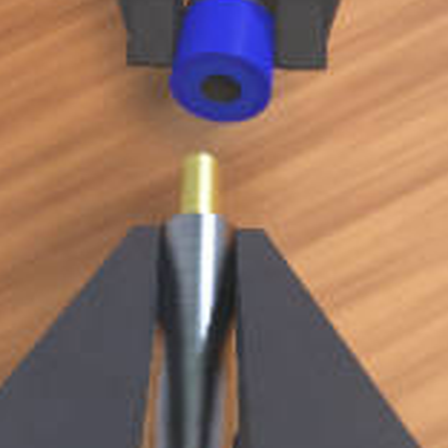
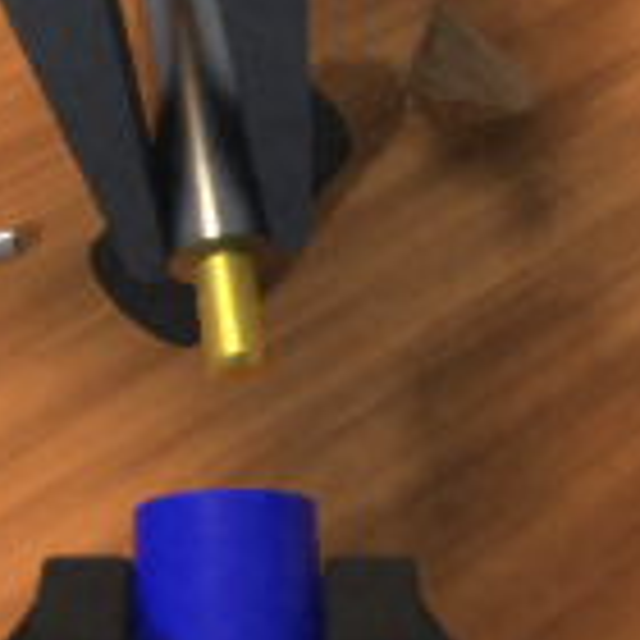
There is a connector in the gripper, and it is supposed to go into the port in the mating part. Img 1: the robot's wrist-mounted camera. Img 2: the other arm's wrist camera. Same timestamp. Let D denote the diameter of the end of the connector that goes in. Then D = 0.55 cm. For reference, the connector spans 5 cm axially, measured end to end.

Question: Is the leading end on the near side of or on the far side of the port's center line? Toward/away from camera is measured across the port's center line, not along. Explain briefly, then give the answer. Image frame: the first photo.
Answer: The first photo: leading end at (200, 160), port at (220, 88)
The second photo: leading end at (239, 373), port at (225, 509)
Let g be the gap along the axis, d the offset away from the first photo's camera, and s the offset to the right in the first photo
s ≈ -1.0 mm
In the first photo it looks 10.3 mm out along the axis: 0.74 g + 0.67 d = 10.3
In the second photo it looks 11.0 mm out along the axis: 0.98 g - 0.19 d - 0.05 s = 11.0
Solving: g = 11.7 mm, d = 2.5 mm
So: far side

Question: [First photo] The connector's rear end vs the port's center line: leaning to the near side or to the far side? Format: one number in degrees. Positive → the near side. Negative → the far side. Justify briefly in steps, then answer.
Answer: If it were straight, the connector would be seen about 52° from end-on
It's seen about 58° from end-on
Its rear end leans 58 - 52 = 6° to the far side, so its leading end points to the near side
So: -6

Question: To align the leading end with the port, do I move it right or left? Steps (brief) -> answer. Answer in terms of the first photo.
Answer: Leading end at (200, 160), port at (220, 88)
Gap along the axis ≈ 11.6 mm
Pushed straight in, it lands at (211, 98)
Its miss has a component of 7.0 px left
Scale that way ≈ 6.83 px/mm
Offset = 7.0 / 6.83 = 1.0 mm
So: right

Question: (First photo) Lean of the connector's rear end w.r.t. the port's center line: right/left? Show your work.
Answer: Leading end at (200, 160)
30 mm back along its center line: (193, 365)
If it were straight, that would be at (163, 354)
The difference has a component of 32.2 px right
At about 8.16 px/mm, that's 32.2 / 8.16 = 3.9 mm
Its rear end leans asin(3.9 / 30) = 7° that way, so its leading end points left
So: right
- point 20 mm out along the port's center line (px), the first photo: (200, 200)
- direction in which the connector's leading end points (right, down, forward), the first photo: [0.05, -0.82, 0.57]
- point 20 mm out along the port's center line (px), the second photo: (217, 273)
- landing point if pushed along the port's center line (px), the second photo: (244, 513)
